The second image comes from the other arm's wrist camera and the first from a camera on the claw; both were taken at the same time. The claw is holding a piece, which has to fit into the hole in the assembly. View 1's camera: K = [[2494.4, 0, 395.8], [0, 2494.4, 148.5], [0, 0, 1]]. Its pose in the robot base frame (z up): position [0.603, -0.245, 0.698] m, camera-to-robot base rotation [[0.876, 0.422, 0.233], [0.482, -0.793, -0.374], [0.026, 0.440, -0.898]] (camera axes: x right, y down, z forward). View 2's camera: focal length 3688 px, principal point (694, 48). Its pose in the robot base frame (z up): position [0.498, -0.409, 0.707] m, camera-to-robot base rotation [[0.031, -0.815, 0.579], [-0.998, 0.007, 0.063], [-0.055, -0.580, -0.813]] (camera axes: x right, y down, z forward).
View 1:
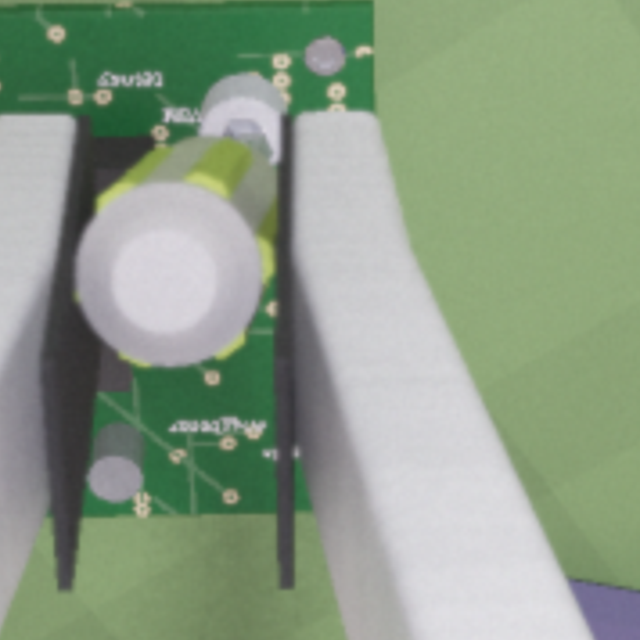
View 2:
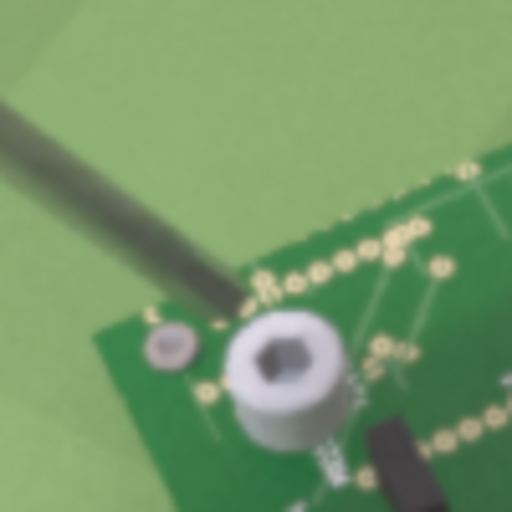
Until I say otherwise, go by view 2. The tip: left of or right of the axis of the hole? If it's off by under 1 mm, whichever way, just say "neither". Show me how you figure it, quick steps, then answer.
Tip at (224, 299), hole at (284, 358)
Gap along the axis ≈ 9.7 mm
Pushed straight in, it lands at (243, 361)
Its miss has a component of 39.6 px left
Scale that way ≈ 12.29 px/mm
Offset = 39.6 / 12.29 = 3.2 mm
Final answer: Left

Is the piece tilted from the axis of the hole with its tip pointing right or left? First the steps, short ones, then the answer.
Tip at (224, 299)
30 mm back along its center line: (39, 167)
If it were straight, that would be at (160, 84)
The difference has a component of 138.9 px left
At about 13.83 px/mm, that's 138.9 / 13.83 = 10.0 mm
Its back end leans asin(10.0 / 30) = 19° that way, so its tip points right
Final answer: Right

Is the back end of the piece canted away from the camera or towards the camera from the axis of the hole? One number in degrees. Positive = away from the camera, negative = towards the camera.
-6
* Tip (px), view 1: (252, 152)
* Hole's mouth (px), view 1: (242, 138)
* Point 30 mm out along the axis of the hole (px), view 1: (234, 269)
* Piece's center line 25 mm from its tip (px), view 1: (234, 179)
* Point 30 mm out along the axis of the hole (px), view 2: (226, 155)
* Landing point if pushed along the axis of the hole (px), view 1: (254, 114)

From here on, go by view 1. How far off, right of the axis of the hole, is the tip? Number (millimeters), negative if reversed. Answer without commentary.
1.1

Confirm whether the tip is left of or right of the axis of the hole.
Right
